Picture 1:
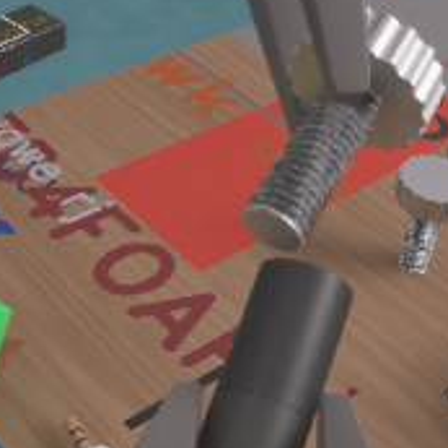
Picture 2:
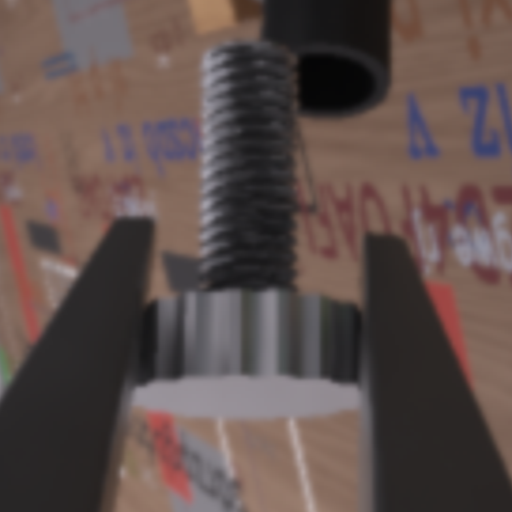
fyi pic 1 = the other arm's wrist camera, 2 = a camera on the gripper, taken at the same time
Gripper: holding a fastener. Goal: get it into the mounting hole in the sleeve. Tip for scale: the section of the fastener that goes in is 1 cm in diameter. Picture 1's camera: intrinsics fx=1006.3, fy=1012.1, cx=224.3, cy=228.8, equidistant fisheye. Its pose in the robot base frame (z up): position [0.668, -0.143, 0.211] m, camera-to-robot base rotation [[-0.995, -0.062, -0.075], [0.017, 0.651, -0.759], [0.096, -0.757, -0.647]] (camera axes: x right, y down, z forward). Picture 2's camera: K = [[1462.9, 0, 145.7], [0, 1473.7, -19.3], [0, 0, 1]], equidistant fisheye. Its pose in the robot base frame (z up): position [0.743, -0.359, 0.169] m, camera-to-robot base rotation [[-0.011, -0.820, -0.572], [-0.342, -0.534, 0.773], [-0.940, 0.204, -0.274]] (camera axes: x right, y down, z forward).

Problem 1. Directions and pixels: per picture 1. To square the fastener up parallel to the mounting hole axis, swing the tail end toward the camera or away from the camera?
toward

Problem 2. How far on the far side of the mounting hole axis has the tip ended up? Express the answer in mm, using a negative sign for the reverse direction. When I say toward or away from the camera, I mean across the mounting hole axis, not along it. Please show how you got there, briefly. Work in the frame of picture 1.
Picture 1: tip at (270, 230), mounting hole at (306, 282)
Picture 2: tip at (249, 57), mounting hole at (323, 83)
Let g be the gap along the axis, d the offset away from picture 1's camera, and s the offset to the right in picture 1
s ≈ -7.3 mm
In picture 1 it looks 5.2 mm out along the axis: 0.93 g - 0.37 d - 0.01 s = 5.2
In picture 2 it looks -7.8 mm across the axis (right is positive): 1.0 d - 0.05 s = -7.8
Solving: g = 2.3 mm, d = -8.2 mm
Answer: -8.2

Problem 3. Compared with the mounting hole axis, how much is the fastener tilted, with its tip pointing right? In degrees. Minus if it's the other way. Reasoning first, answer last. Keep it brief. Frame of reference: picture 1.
Tip at (270, 230)
30 mm back along its center line: (361, 85)
If it were straight, that would be at (331, 62)
The difference has a component of 36.5 px right
At about 6.43 px/mm, that's 36.5 / 6.43 = 5.7 mm
Its tail end leans asin(5.7 / 30) = 11° that way, so its tip points left
Answer: -11
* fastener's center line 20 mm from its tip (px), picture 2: (249, 245)
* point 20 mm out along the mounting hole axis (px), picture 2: (314, 249)
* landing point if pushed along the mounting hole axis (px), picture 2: (251, 38)
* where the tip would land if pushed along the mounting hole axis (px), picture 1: (265, 245)
